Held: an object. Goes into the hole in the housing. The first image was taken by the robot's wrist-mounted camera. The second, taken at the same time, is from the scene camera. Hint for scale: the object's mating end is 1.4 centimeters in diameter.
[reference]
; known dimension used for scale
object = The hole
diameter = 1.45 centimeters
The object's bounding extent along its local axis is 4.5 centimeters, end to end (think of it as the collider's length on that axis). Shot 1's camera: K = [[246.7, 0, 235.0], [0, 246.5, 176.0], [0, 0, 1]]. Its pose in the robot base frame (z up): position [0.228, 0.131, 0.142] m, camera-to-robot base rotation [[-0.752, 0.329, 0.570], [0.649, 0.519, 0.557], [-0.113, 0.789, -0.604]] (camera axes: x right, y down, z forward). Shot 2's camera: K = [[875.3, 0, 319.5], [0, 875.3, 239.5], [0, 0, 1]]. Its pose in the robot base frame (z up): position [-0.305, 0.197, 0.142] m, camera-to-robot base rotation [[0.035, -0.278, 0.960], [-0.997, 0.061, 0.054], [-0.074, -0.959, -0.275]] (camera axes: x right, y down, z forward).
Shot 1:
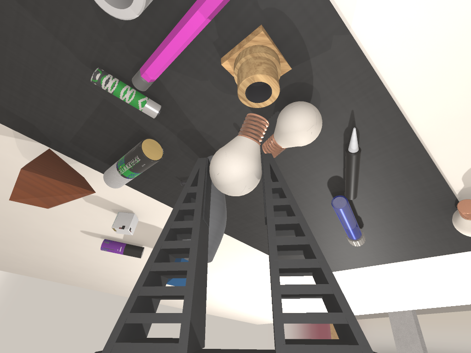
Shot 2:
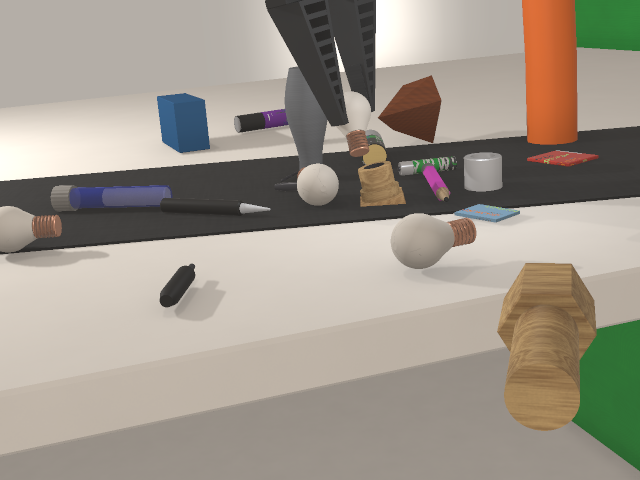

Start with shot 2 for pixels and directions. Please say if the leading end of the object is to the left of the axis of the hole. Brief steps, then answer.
Leading end at (359, 152), hole at (374, 165)
Gap along the axis ≈ 9.9 mm
Pushed straight in, it lands at (363, 166)
Its miss has a component of 10.6 px left
Scale that way ≈ 1.47 px/mm
Offset = 10.6 / 1.47 = 7.2 mm
Answer: yes
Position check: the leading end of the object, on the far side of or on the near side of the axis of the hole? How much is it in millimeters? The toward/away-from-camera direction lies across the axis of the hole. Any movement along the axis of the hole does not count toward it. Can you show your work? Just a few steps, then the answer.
Shot 2: leading end at (359, 152), hole at (374, 165)
Shot 1: leading end at (258, 119), hole at (258, 92)
Let g be the gap along the axis, d the offset away from shot 2's camera, and s the offset to the right in shot 2
s ≈ -7.2 mm
In shot 2 it looks 11.0 mm out along the axis: 0.98 g + 0.2 d = 11.0
In shot 1 it looks -1.2 mm across the axis (right is positive): -0.82 d - 0.58 s = -1.2
Solving: g = 9.9 mm, d = 6.6 mm
Answer: far side, 6.6 mm
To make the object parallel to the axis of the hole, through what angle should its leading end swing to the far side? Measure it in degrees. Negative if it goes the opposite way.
33
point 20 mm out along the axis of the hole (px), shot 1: (260, 120)
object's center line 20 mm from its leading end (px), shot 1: (243, 151)
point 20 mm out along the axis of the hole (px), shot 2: (367, 137)
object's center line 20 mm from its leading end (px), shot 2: (353, 126)
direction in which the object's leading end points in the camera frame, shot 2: [0.20, 0.93, -0.30]
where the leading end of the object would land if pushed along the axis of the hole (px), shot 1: (257, 106)
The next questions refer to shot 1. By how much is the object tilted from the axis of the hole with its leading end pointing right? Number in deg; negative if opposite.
26
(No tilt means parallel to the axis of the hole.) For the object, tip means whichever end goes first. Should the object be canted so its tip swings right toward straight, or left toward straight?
Left
